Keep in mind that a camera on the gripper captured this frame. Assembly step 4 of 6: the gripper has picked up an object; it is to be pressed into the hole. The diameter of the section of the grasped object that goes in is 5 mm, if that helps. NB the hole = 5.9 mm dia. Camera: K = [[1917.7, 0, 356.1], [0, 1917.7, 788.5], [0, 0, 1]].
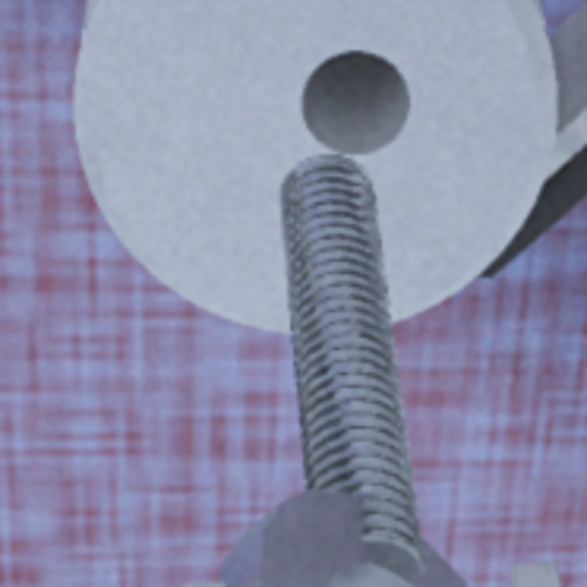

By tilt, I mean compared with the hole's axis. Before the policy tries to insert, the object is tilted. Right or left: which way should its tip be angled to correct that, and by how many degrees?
Right, 2 degrees
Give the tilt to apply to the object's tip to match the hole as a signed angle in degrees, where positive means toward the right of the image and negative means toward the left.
+2°
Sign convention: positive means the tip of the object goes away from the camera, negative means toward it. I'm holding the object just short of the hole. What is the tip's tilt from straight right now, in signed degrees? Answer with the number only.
-10
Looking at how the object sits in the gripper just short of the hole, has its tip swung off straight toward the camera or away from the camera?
Its tip has swung 10° toward the camera.
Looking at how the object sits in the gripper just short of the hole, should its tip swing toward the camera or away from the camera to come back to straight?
Its tip should swing 10° away from the camera.
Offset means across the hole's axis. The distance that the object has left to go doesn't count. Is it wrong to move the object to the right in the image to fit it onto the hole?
No
